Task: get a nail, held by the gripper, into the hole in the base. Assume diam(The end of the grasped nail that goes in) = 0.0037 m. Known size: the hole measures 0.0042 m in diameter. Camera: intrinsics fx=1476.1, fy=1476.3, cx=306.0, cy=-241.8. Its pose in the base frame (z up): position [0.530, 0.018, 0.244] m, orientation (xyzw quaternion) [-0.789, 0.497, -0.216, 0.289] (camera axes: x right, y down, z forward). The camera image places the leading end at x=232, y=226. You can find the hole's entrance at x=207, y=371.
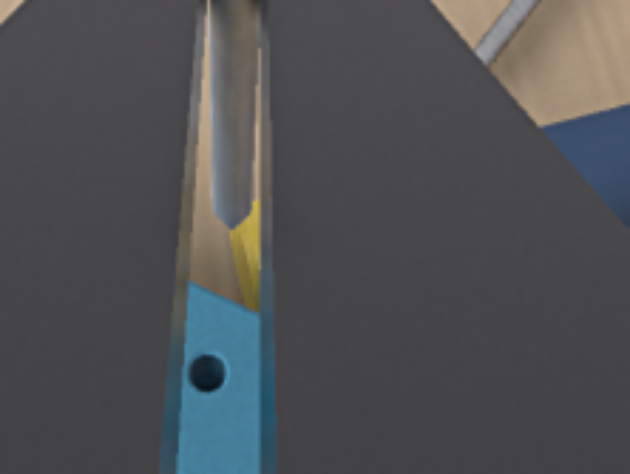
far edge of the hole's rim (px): x=208, y=352
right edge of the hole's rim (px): x=226, y=372
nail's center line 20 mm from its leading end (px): x=233, y=136
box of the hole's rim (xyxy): [188, 352, 226, 391]
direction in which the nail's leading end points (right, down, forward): [-0.04, 0.62, 0.78]
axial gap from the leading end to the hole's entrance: 35.1 mm
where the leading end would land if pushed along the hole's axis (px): x=227, y=364
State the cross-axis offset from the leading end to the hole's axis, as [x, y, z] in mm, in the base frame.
[-1.6, 1.6, 0.0]
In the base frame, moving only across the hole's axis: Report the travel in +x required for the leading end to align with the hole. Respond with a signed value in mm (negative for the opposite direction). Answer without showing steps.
-1.6
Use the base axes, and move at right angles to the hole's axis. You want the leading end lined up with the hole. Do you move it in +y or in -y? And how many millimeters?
1.6 mm +y
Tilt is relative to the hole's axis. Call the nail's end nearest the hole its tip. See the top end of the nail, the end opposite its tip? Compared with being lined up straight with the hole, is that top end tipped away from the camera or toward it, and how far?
Toward the camera, 4 degrees.
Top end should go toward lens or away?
away
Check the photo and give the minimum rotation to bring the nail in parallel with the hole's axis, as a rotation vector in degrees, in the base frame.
[-1, 4, 0]
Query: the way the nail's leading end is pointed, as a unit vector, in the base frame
[0.06, 0.02, -1.00]
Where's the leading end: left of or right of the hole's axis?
right
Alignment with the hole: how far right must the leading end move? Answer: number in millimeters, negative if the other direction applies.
-2.1
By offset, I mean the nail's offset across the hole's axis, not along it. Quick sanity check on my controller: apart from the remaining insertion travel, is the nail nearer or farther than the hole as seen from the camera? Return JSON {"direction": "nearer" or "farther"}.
{"direction": "farther"}
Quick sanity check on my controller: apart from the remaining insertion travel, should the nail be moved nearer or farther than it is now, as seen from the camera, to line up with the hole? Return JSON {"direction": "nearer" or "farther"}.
{"direction": "nearer"}
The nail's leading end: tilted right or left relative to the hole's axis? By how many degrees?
1 degree right
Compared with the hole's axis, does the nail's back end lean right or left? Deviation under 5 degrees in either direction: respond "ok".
ok
